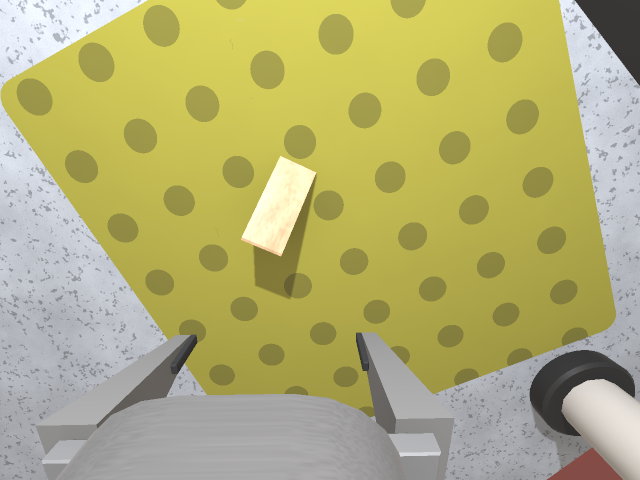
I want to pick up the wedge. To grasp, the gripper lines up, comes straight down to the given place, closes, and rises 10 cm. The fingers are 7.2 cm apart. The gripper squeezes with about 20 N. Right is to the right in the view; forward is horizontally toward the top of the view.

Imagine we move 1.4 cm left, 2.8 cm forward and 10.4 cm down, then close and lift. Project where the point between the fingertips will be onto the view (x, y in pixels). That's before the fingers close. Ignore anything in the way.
(274, 225)

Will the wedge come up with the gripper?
Yes.
